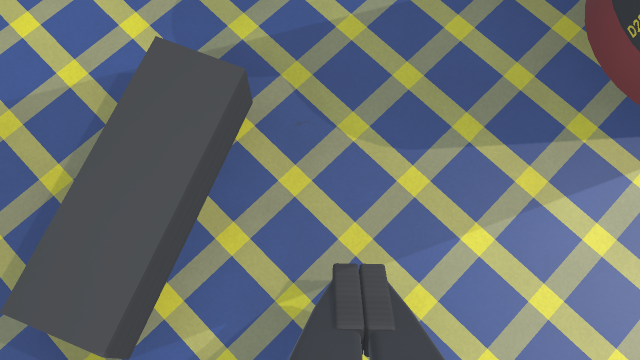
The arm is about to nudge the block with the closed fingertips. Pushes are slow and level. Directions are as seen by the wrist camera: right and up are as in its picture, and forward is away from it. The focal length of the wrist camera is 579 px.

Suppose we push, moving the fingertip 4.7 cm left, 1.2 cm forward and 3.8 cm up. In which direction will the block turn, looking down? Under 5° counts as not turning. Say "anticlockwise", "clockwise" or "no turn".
anticlockwise
